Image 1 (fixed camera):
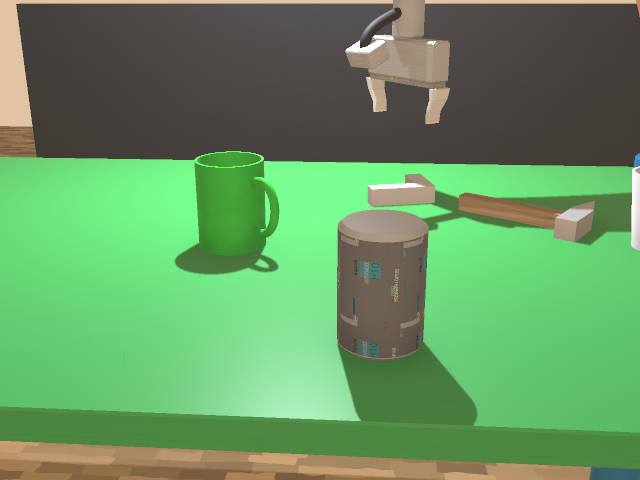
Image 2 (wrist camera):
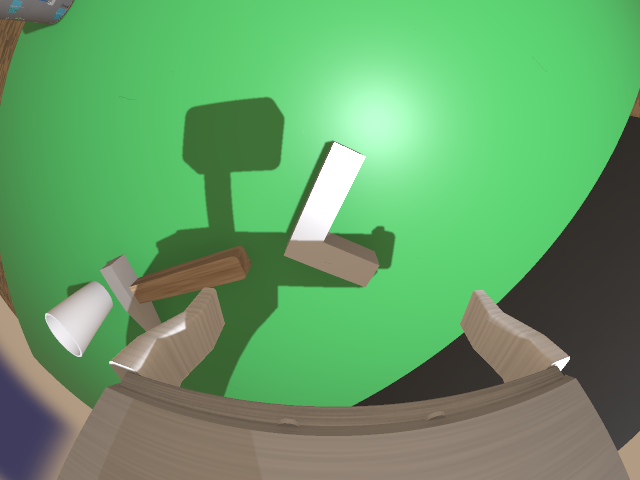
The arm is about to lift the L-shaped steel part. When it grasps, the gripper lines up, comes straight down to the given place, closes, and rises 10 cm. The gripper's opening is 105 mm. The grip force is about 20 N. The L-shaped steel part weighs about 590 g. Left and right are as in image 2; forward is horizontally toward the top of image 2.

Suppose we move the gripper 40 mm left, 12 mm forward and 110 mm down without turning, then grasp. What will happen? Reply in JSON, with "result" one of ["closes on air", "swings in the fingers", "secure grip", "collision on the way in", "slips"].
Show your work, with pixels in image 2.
Open fingertips: [222, 203] and [355, 203]
Their height above the table: 7 mm
Way in: clear.
The fingers overlap it by 17 mm from their tips.
Width at the pads: 22 mm
Once gripped, the pads press on it head-on.
Weight: about 590 g
Center of mass: [330, 224], 17 mm horizontally from the middle of where it's gripped
The pads can hold that.
Answer: {"result": "secure grip"}

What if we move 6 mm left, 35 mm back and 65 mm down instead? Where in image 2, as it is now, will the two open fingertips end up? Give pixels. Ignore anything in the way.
[254, 286] and [404, 288]

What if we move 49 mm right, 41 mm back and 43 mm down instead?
[333, 317] and [480, 310]

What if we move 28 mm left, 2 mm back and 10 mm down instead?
[177, 292] and [400, 301]

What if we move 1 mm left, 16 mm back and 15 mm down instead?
[236, 313] and [443, 315]

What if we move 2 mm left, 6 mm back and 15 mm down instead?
[229, 297] and [446, 299]

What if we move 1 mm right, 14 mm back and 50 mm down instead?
[254, 272] and [425, 274]

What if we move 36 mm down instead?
[244, 264] and [438, 267]

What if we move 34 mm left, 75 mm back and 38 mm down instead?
[218, 349] and [364, 358]
